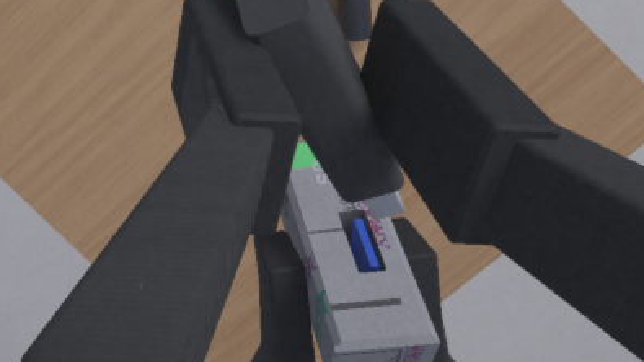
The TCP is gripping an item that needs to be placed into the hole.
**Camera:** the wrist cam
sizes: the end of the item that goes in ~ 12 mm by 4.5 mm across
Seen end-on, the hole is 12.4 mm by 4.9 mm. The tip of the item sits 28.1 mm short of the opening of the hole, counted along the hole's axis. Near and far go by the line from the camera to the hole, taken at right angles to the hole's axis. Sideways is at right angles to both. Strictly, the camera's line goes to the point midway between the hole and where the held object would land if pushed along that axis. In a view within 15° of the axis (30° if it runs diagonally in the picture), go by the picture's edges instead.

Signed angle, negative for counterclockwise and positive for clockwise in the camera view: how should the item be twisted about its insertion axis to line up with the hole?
-2°
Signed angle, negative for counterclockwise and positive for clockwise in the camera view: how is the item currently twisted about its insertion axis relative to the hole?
2°
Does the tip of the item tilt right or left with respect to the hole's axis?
right
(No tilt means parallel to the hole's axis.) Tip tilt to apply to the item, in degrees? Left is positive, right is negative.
+19°
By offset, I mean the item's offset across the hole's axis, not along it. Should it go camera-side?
No.
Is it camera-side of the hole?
Yes.
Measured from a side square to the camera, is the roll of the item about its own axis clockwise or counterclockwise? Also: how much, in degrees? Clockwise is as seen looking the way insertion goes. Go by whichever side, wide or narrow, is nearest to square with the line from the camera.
clockwise, 9°
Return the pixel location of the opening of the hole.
[361, 240]
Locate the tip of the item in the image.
[378, 182]
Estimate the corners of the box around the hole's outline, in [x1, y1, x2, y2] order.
[337, 209, 387, 273]
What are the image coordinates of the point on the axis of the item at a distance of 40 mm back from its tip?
[293, 29]
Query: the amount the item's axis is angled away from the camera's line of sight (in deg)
30°
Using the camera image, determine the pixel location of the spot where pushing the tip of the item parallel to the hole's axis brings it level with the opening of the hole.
[359, 268]
